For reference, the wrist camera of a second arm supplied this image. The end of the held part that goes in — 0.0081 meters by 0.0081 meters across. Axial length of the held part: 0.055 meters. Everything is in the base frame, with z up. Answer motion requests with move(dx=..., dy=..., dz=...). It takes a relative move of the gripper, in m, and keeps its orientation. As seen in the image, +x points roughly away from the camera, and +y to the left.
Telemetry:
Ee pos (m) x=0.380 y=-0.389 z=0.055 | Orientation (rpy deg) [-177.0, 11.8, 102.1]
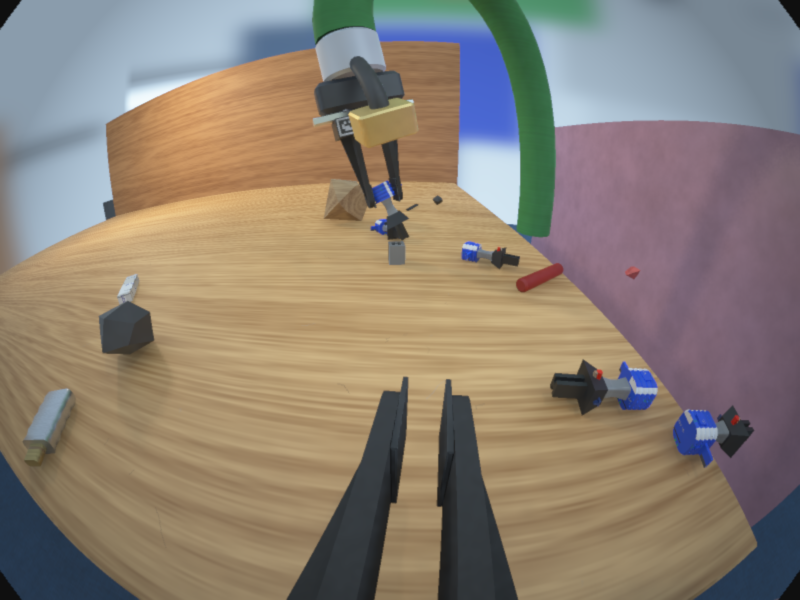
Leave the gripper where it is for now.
move(dx=0.000, dy=0.000, dz=0.000)
